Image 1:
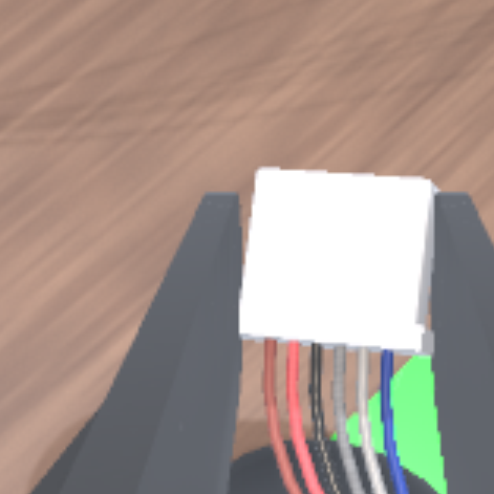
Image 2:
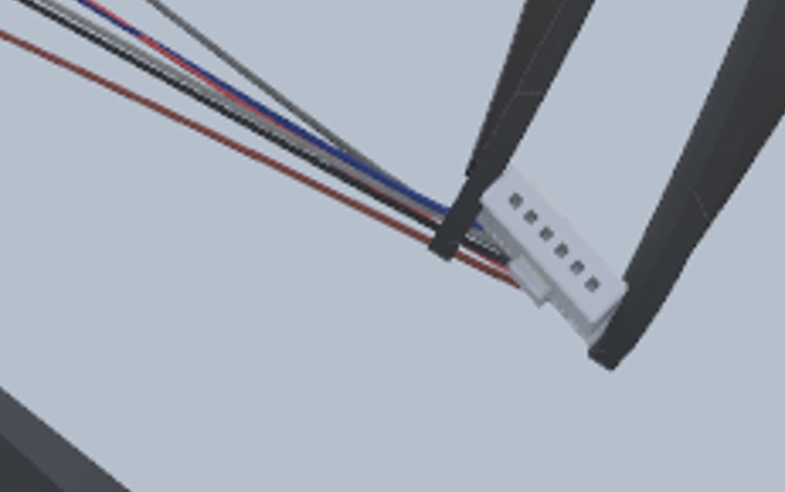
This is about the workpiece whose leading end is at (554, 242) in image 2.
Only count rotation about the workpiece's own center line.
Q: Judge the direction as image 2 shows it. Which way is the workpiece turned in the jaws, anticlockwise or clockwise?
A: Clockwise
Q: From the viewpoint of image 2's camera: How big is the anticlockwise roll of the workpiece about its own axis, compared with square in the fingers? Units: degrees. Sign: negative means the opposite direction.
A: -14.7
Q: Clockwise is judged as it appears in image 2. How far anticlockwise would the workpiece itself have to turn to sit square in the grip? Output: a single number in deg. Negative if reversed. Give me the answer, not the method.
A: 14.7
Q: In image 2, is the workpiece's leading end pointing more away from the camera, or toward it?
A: Toward
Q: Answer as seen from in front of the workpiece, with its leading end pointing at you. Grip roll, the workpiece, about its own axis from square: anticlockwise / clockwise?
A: Clockwise
